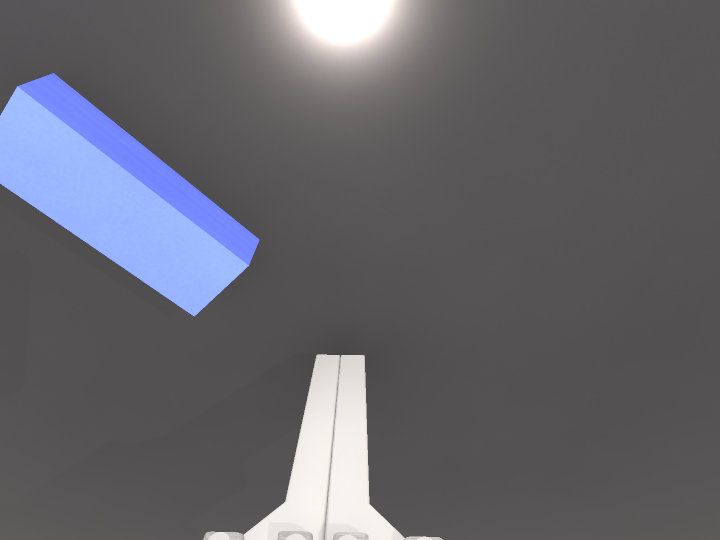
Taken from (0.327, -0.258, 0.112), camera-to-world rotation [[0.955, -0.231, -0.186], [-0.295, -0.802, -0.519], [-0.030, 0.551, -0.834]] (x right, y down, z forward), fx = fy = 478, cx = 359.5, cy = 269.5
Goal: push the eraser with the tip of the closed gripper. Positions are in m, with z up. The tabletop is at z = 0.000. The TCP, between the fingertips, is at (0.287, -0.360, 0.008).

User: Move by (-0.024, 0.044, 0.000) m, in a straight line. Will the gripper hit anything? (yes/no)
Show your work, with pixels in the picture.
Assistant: Path of the gripper's tip: (341, 380) to (204, 284)
Height above the table: 0.008 m to 0.008 m
After 0.036 m, a finger hits the eraser at (212, 296).
Answer: yes
